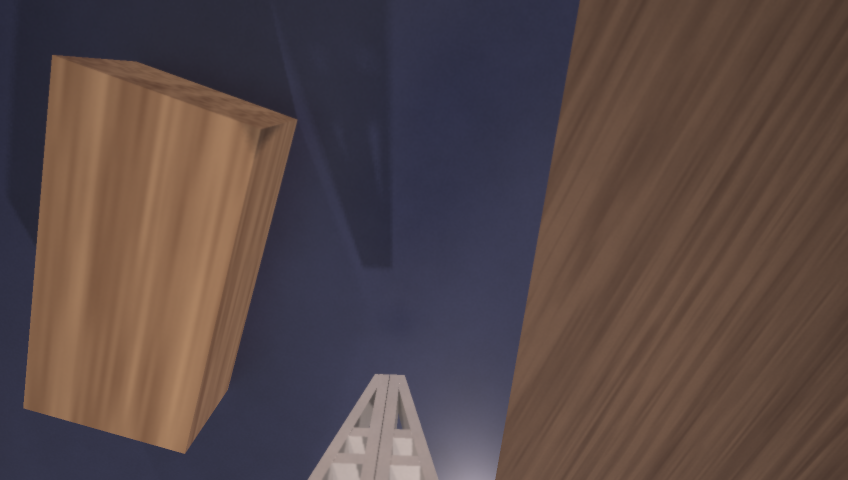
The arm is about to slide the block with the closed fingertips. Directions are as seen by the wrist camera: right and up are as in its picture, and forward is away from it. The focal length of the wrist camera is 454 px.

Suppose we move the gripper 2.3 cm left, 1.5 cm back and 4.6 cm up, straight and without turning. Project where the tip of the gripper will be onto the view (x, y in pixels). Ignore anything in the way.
(302, 240)

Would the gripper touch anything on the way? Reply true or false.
false

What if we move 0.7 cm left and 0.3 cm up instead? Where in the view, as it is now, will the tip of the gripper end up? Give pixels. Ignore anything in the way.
(366, 376)
